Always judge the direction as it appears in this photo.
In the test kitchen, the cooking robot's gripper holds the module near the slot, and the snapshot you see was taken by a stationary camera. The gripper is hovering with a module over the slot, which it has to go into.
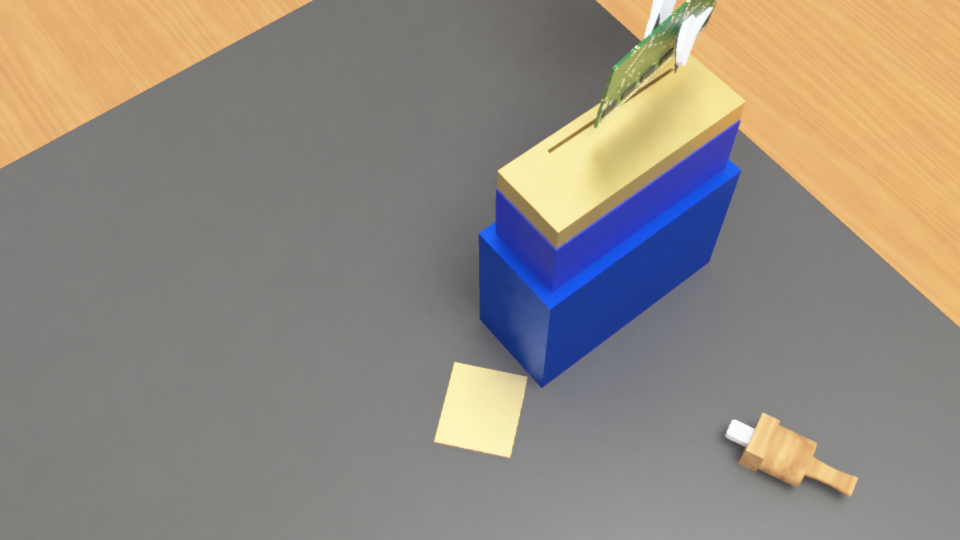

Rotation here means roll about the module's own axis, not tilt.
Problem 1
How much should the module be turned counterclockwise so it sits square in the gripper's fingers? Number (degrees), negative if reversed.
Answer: 26.5
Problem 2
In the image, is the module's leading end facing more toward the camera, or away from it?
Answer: away
